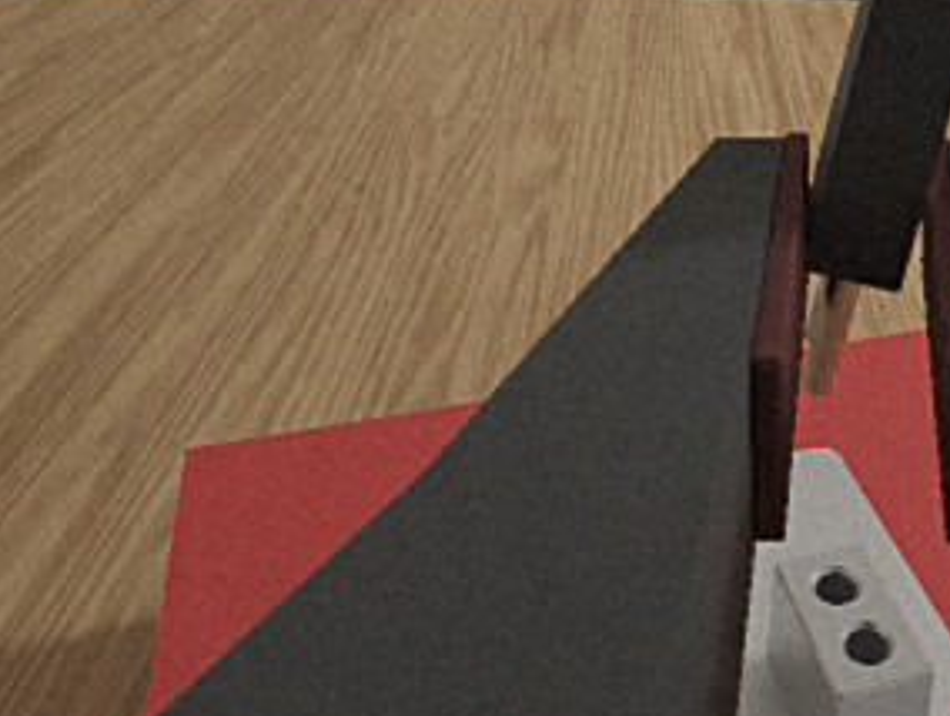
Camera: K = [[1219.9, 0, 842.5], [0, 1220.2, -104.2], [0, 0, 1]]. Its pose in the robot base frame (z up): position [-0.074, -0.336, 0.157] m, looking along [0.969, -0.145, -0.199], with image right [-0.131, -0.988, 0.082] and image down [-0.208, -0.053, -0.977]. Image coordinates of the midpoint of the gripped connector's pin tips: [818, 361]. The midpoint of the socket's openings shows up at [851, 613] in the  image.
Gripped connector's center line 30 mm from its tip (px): [895, 76]
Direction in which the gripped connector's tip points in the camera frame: [-0.24, 0.95, 0.19]
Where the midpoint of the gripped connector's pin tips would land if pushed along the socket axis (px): [796, 615]
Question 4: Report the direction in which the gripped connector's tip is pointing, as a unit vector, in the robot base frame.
[0.02, 0.16, -0.99]
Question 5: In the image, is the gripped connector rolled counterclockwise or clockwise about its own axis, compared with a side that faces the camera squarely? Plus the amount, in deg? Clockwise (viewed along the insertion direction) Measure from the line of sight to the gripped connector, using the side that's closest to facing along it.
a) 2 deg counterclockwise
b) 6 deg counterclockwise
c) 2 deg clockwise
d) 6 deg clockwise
b
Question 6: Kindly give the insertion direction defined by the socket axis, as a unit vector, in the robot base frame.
[0.00, 0.00, -1.00]
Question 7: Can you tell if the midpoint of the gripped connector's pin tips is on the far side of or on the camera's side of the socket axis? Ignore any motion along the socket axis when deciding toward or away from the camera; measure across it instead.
Camera's side
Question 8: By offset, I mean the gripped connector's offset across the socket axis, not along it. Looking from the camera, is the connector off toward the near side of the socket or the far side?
Near side
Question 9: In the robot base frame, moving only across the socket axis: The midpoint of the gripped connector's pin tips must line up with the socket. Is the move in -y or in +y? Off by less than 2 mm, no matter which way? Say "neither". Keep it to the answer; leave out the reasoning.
-y
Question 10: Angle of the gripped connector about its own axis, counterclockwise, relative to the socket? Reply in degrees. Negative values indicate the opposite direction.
-24
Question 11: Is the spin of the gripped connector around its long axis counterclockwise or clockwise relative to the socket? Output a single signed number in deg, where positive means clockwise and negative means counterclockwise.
24
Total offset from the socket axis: 5.7 mm
